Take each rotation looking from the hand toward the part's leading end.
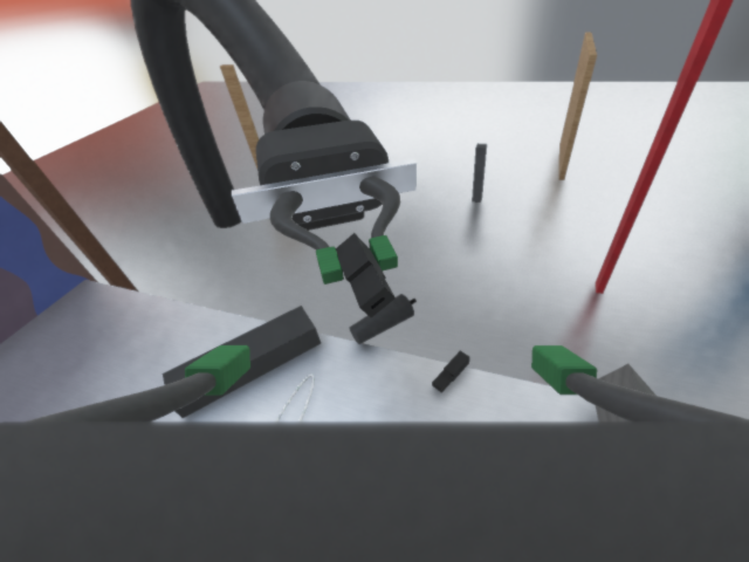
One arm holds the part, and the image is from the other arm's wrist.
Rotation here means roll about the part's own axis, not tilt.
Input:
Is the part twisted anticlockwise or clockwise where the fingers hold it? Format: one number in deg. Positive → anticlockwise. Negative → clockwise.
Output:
-31.4

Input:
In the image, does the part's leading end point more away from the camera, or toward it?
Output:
toward

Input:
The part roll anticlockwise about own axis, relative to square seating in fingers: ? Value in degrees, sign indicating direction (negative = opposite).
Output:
-31.4
